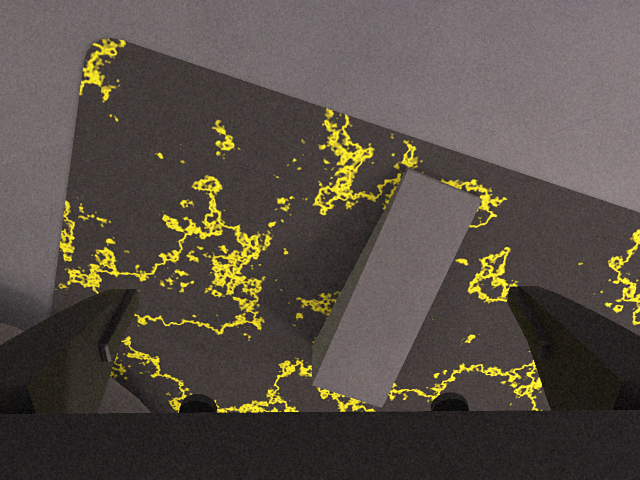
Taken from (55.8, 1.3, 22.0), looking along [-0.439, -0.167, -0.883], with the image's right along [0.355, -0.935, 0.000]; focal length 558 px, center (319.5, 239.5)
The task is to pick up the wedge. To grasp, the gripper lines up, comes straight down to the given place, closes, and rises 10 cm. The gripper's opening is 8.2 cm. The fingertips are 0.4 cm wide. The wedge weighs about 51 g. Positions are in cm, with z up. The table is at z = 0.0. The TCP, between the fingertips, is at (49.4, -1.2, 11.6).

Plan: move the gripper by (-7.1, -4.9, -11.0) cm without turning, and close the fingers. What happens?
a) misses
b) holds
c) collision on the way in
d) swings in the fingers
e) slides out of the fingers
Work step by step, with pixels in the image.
Open fingertips: (278, 315) and (454, 313)
Their height above the table: 0.6 cm
Way in: clear.
The fingers overlap it by 1.6 cm from their tips.
Width at the pads: 4.0 cm
Once gripped, the pads press on it about 20° from head-on.
Weight: about 51 g
Center of mass: (379, 311), 0.5 cm horizontally from the middle of where it's gripped
The pads can hold that.
Answer: b
